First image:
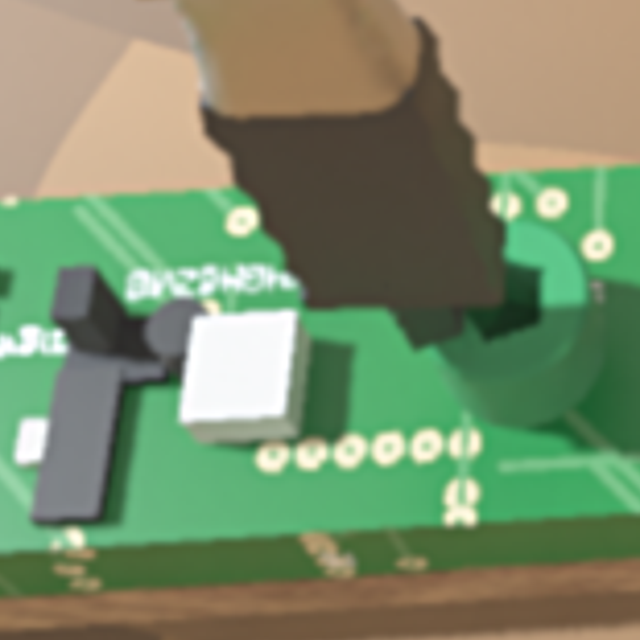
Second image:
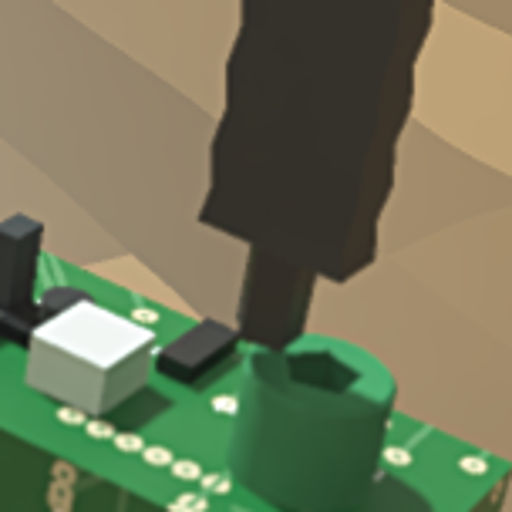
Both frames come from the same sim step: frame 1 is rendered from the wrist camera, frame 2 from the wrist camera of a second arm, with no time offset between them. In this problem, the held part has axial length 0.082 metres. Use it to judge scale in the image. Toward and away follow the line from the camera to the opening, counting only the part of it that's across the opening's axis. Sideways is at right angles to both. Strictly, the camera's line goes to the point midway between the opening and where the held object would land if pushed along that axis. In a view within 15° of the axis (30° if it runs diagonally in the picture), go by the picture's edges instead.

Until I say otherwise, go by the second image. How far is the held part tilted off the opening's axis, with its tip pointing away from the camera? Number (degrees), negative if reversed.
0.0
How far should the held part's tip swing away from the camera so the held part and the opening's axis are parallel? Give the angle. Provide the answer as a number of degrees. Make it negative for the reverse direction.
0.0
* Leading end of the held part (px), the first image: (431, 314)
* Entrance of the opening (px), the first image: (503, 297)
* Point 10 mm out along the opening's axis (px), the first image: (478, 235)
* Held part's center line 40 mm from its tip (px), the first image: (288, 12)
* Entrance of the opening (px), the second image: (322, 370)
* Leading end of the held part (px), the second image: (266, 333)
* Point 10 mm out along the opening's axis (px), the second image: (349, 251)
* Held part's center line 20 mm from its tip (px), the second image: (320, 82)
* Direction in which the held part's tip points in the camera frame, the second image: [-0.20, 0.83, 0.53]
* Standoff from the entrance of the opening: 2.0 mm
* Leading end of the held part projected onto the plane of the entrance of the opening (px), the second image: (261, 356)
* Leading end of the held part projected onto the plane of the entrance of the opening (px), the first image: (437, 326)
